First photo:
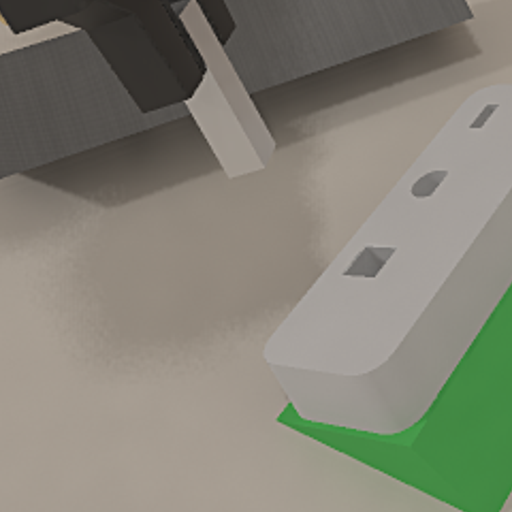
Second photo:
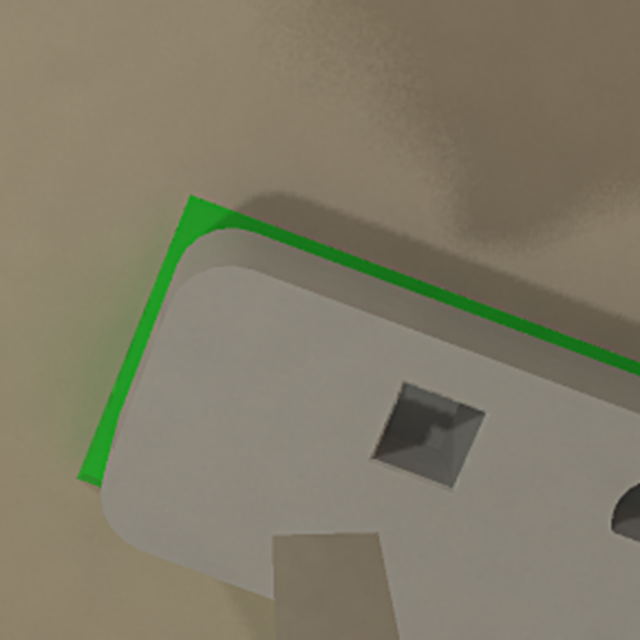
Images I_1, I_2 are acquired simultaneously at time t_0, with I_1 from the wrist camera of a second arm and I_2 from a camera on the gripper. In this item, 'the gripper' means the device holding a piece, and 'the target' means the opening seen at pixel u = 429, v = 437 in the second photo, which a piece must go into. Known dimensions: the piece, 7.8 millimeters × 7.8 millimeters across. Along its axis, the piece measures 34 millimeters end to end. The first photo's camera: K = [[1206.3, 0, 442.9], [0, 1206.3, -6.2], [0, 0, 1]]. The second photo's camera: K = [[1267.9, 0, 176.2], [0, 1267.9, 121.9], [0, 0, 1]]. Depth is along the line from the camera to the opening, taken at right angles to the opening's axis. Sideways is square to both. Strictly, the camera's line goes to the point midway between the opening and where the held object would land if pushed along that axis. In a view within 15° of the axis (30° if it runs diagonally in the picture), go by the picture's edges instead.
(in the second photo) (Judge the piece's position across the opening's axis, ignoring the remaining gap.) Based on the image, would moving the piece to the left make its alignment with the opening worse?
Yes

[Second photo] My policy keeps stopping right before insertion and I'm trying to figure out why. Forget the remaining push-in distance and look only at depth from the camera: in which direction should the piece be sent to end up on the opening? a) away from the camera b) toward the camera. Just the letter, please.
a

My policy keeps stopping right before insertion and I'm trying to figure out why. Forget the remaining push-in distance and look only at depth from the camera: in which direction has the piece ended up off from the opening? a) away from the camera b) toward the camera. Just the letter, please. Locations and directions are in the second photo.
b

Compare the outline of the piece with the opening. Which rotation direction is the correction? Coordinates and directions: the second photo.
Clockwise

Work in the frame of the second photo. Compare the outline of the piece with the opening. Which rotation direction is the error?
Counterclockwise
